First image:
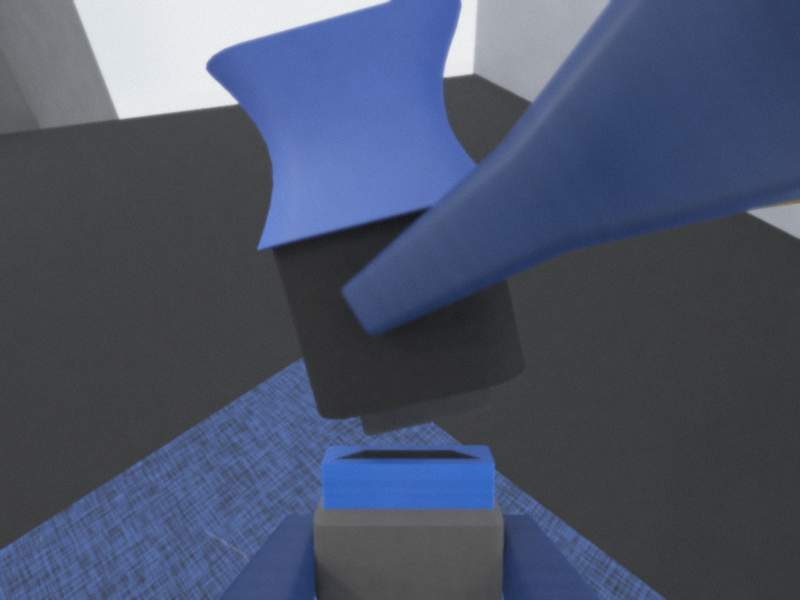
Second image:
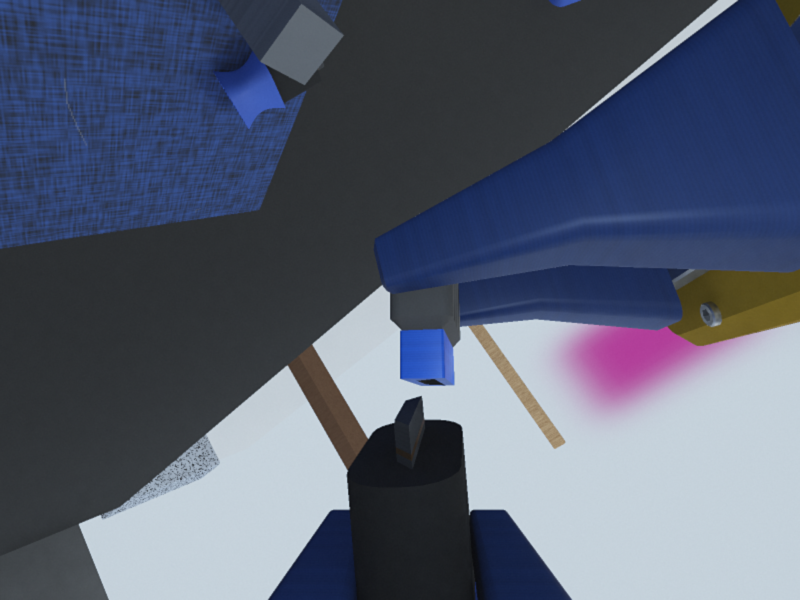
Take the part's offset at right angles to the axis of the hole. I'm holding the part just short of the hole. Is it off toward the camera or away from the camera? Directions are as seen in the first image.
It's off away from the camera.

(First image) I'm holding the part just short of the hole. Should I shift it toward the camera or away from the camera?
I should shift it toward the camera.

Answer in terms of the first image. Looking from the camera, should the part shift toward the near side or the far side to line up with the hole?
Near side

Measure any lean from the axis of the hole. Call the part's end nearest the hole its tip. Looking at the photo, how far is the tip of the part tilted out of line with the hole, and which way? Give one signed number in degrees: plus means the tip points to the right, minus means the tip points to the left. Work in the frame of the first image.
13°

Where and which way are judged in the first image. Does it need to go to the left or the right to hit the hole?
left

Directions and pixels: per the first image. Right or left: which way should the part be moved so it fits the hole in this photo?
left

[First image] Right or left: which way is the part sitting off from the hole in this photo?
right

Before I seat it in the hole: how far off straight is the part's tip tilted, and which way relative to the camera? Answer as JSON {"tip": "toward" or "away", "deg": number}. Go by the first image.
{"tip": "away", "deg": 3}
